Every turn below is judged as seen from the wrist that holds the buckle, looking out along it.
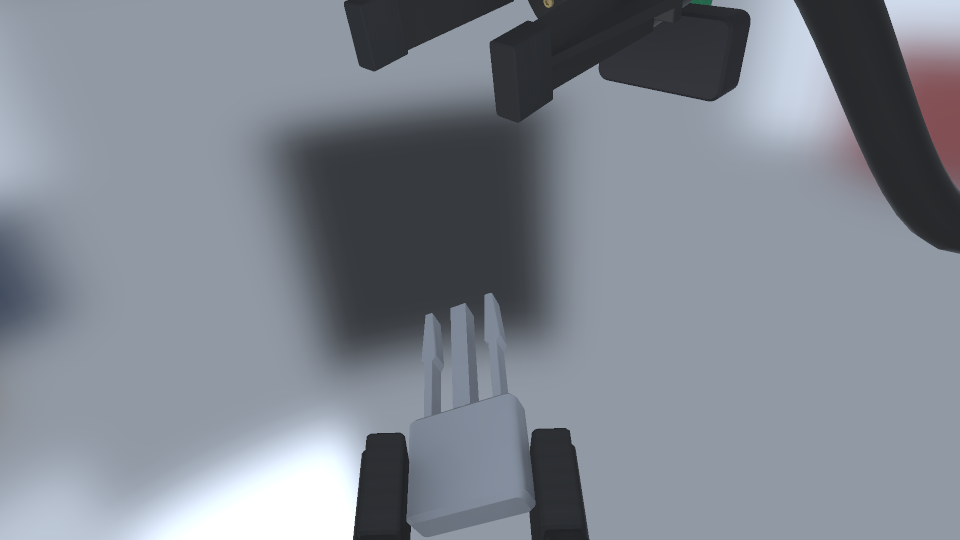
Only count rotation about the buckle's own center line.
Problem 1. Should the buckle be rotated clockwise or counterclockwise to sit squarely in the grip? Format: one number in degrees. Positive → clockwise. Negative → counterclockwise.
23

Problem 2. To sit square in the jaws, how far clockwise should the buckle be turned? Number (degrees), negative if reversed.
23
